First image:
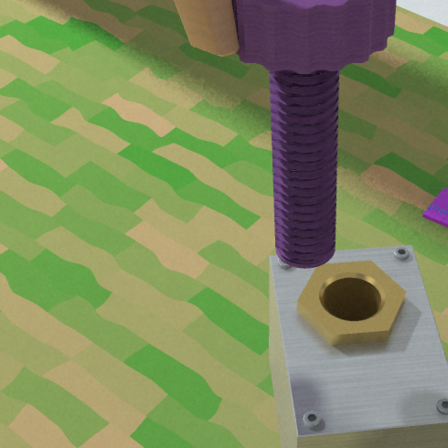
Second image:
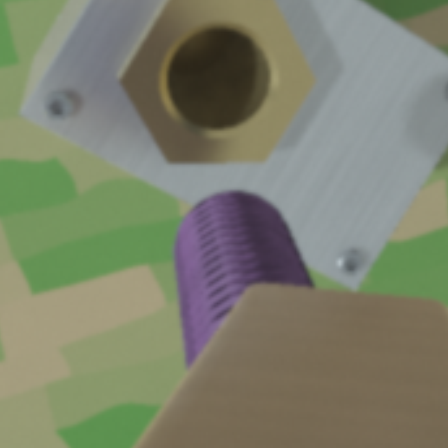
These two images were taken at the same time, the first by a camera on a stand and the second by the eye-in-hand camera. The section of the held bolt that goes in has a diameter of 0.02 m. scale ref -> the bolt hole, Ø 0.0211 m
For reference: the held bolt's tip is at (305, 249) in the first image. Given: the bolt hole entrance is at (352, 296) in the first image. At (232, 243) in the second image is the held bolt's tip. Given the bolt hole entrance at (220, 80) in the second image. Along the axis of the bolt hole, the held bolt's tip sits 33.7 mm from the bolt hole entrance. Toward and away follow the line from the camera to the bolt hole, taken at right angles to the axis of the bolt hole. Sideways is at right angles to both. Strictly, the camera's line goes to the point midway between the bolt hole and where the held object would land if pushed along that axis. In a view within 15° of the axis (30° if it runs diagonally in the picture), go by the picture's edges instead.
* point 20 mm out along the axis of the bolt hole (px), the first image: (356, 256)
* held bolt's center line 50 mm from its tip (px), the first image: (304, 120)
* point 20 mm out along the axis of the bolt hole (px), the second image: (236, 104)
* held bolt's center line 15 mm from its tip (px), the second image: (242, 281)
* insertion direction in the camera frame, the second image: [-0.23, -0.20, 0.95]
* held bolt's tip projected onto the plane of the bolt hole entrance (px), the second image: (206, 180)
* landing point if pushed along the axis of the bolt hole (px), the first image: (302, 318)

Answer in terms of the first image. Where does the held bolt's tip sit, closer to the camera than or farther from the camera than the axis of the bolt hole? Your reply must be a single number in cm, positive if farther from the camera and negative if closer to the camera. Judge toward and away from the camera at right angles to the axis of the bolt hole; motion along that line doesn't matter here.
-1.21

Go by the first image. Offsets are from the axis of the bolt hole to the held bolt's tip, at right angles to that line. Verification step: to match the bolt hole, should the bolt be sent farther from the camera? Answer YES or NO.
YES

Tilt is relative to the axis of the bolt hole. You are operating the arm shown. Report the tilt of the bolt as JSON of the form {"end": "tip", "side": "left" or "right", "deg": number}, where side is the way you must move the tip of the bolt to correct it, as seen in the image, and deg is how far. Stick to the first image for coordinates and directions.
{"end": "tip", "side": "left", "deg": 2}

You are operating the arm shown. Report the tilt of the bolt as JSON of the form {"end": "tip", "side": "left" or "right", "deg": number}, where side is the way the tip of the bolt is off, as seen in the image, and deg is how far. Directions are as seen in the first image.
{"end": "tip", "side": "right", "deg": 2}

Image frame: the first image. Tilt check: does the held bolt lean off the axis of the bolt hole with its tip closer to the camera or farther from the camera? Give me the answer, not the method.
closer

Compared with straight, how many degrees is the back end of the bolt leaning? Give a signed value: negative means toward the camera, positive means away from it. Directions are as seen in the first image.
+2°

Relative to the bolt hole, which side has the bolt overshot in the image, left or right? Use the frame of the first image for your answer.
Left

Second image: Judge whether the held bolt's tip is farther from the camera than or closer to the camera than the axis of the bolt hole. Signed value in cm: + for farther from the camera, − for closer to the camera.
1.74

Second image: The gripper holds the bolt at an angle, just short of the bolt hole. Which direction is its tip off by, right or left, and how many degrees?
Right, 3 degrees

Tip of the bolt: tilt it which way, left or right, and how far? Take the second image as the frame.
3° to the left
